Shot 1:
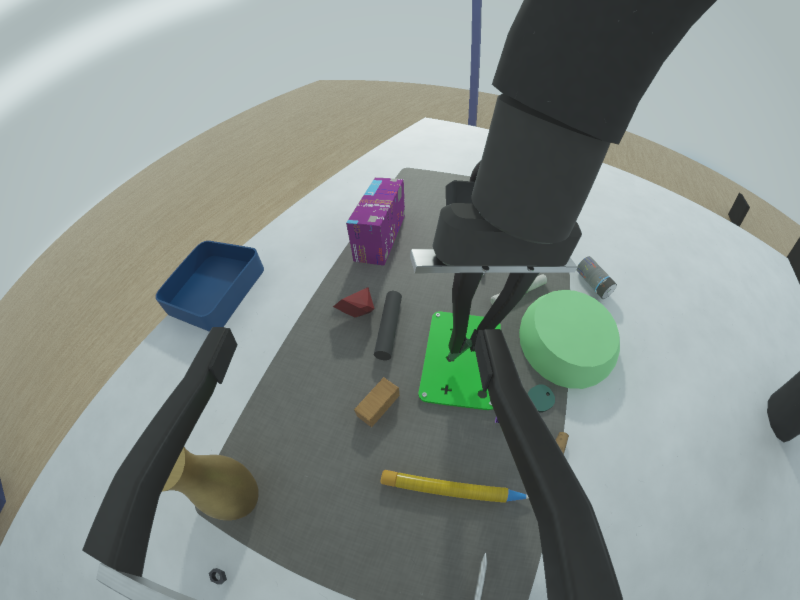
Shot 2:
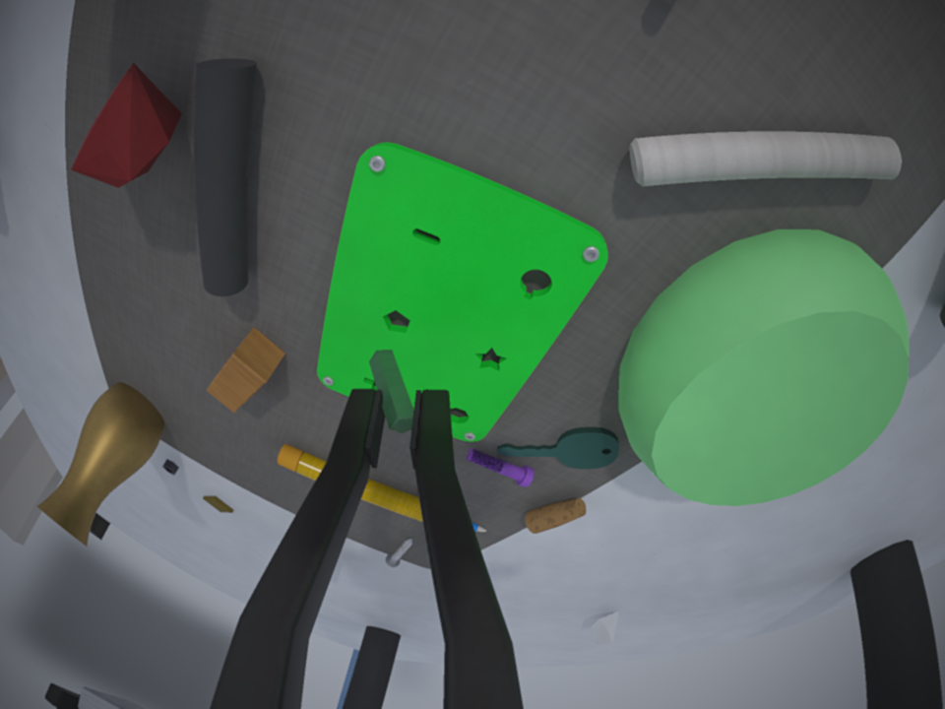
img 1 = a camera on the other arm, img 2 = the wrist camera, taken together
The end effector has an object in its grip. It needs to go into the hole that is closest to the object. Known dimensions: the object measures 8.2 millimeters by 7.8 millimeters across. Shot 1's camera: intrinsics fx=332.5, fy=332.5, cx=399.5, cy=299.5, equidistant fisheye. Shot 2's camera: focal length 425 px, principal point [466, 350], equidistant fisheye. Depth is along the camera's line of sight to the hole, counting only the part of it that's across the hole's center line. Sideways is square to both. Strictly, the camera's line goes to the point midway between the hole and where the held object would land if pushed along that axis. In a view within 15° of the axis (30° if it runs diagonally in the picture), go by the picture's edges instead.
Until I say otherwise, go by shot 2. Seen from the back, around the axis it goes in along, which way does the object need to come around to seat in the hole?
Clockwise
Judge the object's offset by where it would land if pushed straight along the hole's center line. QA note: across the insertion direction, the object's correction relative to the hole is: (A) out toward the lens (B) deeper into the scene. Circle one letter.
A
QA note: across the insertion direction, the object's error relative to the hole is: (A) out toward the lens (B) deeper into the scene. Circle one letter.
B
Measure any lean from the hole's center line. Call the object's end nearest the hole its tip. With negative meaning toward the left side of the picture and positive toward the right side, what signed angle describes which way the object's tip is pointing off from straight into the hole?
-29°
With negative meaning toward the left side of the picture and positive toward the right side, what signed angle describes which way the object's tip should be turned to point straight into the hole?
+29°
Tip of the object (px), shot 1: [450, 356]
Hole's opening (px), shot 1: [450, 358]
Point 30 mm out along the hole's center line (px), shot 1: [453, 340]
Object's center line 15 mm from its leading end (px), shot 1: [460, 348]
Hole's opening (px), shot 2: [396, 322]
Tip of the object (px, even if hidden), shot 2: [381, 357]
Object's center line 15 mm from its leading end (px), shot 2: [393, 393]
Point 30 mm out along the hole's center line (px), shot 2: [364, 390]
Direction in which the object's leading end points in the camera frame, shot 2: [-0.36, -0.67, 0.65]
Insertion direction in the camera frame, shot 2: [0.17, -0.66, 0.73]
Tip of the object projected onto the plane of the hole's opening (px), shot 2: [392, 334]
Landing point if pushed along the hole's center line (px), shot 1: [450, 363]
